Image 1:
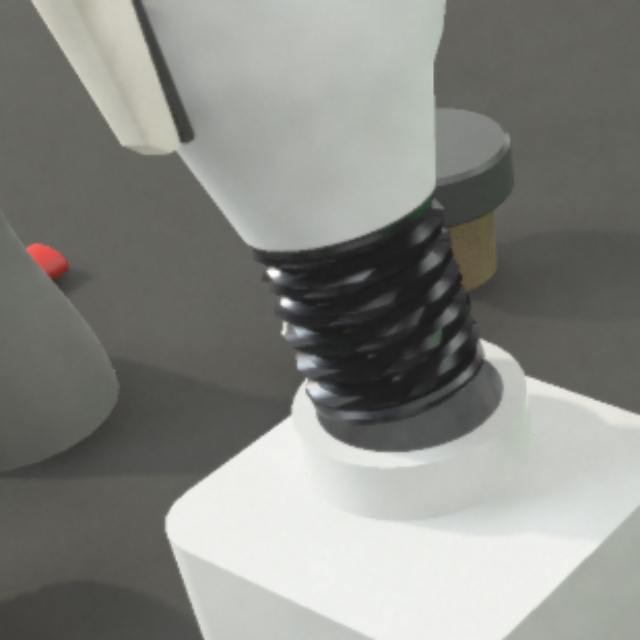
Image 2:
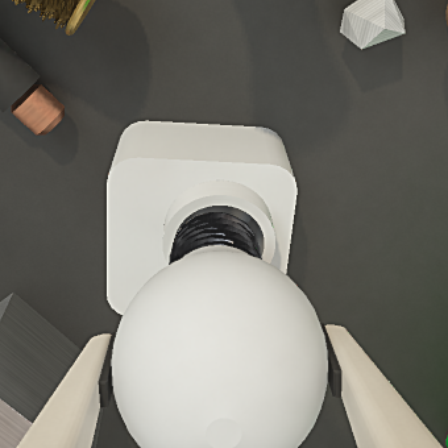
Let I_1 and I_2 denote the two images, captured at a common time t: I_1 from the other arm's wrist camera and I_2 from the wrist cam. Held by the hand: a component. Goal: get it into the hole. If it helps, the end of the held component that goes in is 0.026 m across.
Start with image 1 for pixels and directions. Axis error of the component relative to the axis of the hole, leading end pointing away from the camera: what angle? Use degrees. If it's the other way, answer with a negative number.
-7

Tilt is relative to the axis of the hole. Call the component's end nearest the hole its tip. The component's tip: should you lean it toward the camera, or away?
away

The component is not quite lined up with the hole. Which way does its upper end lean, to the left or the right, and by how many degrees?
To the left, 8°

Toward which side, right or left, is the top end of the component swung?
left

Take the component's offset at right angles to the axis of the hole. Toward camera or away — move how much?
1.0 mm away from the camera.

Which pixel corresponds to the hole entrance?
[409, 396]

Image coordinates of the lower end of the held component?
[399, 379]

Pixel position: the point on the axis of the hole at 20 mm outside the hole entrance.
[386, 270]

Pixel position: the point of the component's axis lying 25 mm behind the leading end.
[341, 212]

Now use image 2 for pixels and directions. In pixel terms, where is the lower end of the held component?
[214, 251]

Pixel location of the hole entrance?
[219, 245]

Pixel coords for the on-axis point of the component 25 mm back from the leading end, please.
[216, 292]

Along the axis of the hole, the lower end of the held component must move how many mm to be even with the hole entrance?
3.5 mm

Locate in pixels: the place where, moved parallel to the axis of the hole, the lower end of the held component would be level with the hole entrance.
[214, 245]

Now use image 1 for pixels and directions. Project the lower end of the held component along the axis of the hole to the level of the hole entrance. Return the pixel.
[404, 401]

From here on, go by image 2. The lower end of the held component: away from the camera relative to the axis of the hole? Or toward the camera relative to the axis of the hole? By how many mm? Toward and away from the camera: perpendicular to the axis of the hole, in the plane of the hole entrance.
toward, 0.1 mm
